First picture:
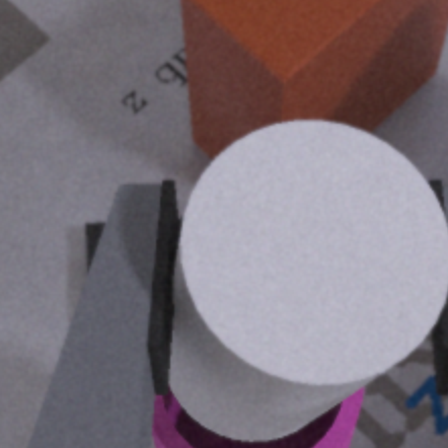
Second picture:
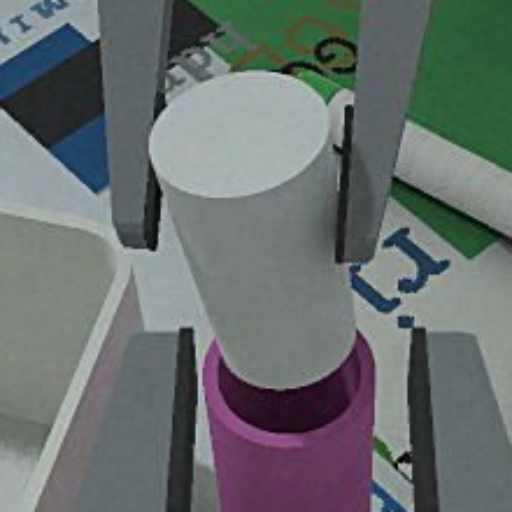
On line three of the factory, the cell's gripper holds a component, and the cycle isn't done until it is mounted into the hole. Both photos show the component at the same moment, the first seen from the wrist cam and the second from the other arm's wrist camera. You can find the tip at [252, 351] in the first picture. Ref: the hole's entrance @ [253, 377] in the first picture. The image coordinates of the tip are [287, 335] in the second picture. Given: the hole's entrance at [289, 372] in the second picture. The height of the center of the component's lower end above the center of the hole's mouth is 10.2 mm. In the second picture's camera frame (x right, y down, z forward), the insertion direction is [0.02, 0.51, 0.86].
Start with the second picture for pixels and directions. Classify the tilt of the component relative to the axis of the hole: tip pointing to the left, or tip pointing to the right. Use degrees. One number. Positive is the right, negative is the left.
7
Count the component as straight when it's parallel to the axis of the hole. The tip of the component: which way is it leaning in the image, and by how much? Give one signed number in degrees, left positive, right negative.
-7°
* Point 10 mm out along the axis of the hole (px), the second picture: [287, 335]
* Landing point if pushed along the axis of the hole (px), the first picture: [252, 377]
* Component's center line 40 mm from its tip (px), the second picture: [238, 133]
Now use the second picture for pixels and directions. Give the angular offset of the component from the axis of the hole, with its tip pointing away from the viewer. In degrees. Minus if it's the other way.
-6
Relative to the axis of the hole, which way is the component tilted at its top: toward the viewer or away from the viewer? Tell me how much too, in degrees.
Away, 6°
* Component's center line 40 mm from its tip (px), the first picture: [318, 249]
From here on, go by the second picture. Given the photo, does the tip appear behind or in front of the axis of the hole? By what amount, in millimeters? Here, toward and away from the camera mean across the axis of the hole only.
0.0 mm
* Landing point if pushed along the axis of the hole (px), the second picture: [289, 372]
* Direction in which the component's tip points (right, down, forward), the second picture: [0.15, 0.59, 0.80]
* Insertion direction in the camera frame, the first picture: [-0.04, 0.36, 0.93]
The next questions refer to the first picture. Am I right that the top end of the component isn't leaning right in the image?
No
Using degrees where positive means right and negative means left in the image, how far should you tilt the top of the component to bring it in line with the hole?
-8°
